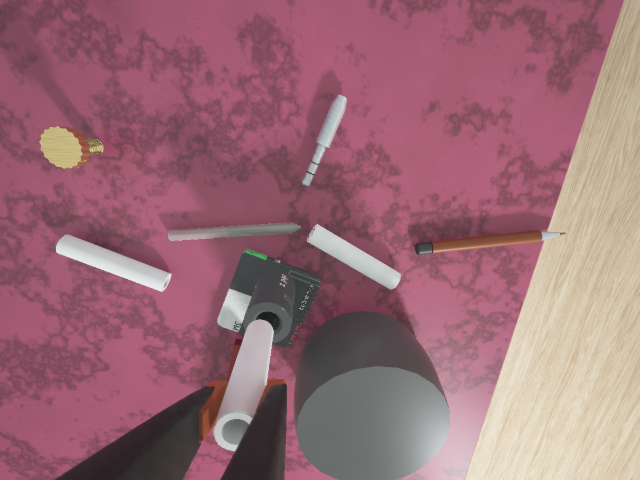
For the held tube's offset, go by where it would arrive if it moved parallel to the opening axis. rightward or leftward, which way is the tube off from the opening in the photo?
leftward
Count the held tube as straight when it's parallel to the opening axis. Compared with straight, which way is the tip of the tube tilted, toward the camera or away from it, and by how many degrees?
Away from the camera, 10°
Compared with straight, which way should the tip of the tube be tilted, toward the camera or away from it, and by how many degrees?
Toward the camera, 10°
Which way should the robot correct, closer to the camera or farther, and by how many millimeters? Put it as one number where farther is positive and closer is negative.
+9.7 mm
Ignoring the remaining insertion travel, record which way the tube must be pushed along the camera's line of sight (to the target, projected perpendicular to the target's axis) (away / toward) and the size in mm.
Away, 9.7 mm
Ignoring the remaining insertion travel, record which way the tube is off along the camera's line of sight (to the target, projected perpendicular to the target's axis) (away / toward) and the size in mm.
Toward, 9.7 mm
